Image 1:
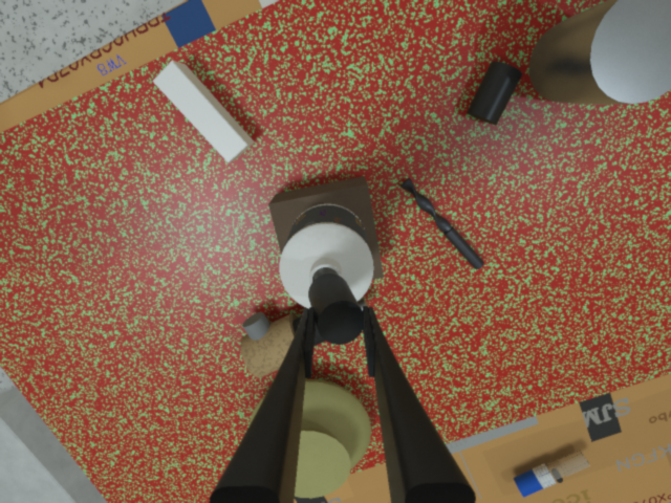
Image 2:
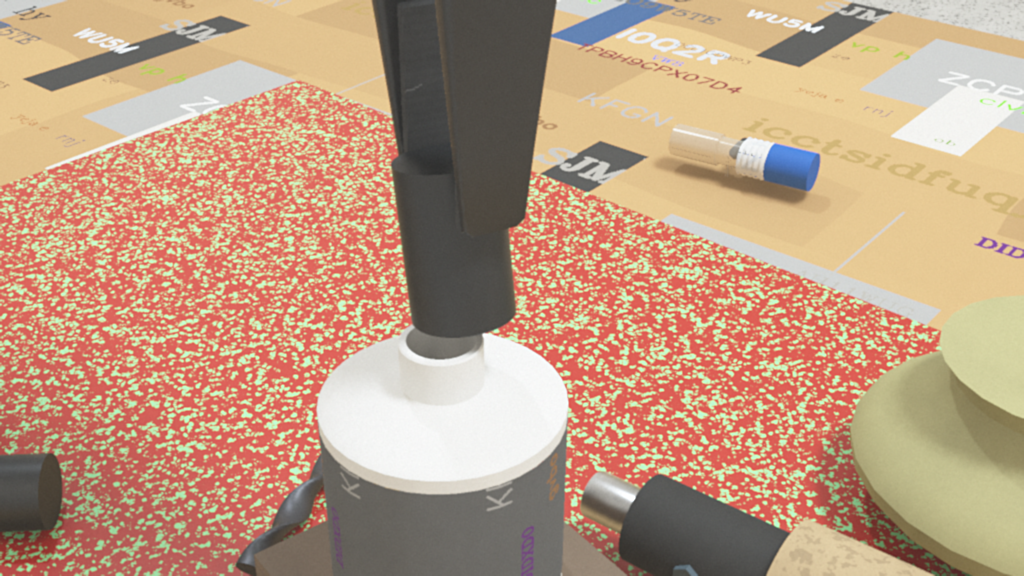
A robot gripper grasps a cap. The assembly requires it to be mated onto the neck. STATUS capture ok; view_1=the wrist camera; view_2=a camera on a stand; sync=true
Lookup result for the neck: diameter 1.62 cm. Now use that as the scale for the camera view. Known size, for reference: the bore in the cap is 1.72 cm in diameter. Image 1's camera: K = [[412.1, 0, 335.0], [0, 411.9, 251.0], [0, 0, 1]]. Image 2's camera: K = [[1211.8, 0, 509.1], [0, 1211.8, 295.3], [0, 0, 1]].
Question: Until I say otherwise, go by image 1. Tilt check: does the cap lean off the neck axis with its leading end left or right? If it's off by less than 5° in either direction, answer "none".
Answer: left

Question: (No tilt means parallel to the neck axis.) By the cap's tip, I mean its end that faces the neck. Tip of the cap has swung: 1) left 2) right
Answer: 1

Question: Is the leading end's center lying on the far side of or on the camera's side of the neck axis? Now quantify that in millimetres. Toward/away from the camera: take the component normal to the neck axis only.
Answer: 5 mm to the far side

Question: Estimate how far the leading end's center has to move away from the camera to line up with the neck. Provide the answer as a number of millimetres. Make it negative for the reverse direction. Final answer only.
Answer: -5

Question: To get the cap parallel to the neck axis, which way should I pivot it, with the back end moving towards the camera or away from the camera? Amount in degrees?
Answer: 1° away
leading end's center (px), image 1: (328, 292)
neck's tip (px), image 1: (326, 280)
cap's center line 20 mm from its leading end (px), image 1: (336, 311)
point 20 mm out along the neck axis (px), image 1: (325, 298)
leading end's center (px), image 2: (464, 316)
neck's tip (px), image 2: (441, 339)
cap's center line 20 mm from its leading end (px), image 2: (452, 215)
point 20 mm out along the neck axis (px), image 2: (438, 246)
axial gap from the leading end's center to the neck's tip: 3 mm
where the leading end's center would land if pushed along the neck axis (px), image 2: (464, 329)
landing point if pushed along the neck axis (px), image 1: (328, 290)
